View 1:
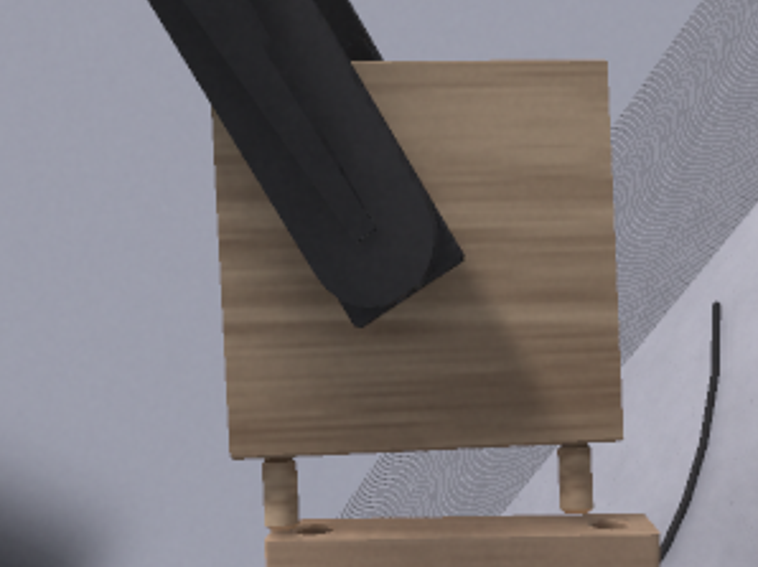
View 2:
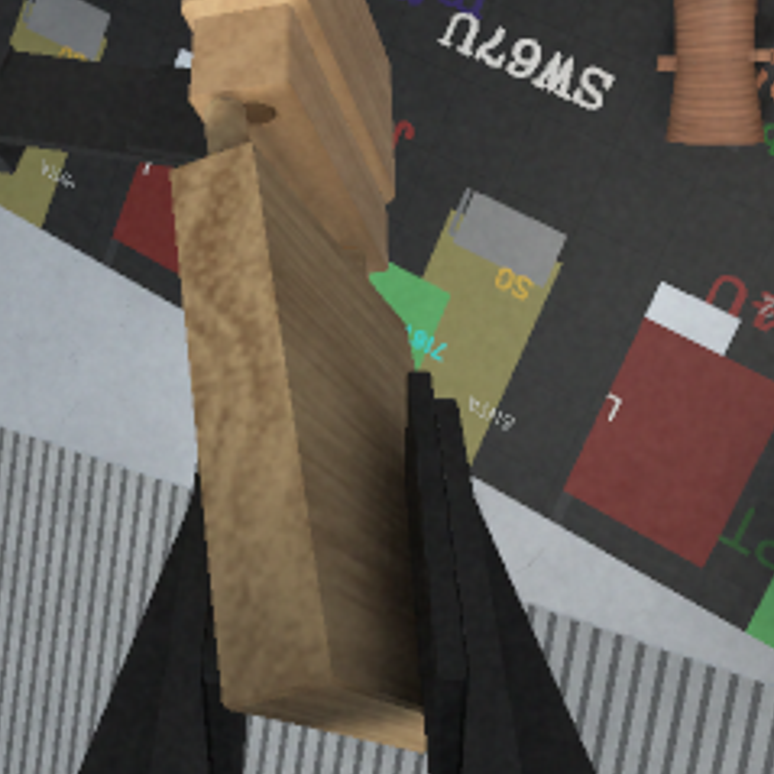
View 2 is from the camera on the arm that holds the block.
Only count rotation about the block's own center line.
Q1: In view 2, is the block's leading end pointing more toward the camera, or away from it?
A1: away
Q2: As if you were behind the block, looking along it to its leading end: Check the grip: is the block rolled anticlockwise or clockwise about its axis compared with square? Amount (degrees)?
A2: 21 degrees anticlockwise
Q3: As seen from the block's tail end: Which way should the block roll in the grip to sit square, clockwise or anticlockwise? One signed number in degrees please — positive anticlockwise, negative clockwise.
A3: -21
